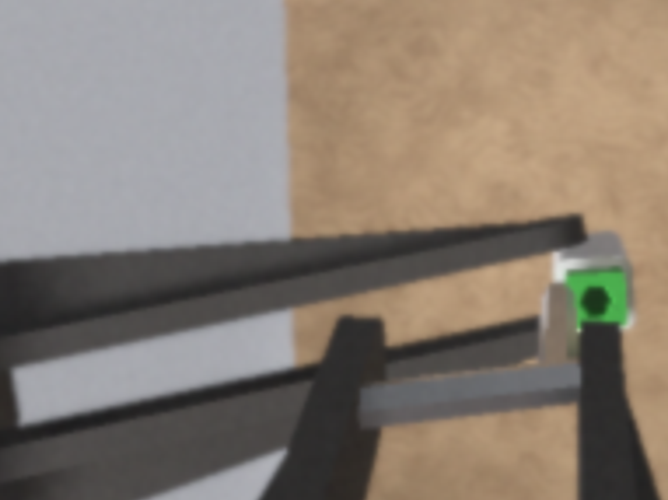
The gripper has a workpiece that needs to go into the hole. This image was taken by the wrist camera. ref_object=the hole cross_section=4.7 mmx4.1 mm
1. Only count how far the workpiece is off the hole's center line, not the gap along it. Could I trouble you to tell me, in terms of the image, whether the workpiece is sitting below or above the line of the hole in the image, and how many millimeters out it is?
Above, 2 mm
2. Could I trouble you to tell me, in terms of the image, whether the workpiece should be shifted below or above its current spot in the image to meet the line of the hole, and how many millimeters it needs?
Below, 2 mm
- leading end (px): (558, 295)
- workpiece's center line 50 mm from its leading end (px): (558, 373)
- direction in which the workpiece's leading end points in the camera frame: [-0.03, 0.03, 1.00]
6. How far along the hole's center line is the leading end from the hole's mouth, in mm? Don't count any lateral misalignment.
Can't tell exactly when looking along the axis: roughly 0 to 20 mm. A look from the side would settle it.
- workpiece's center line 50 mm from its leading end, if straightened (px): (558, 373)
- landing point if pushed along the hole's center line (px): (558, 287)
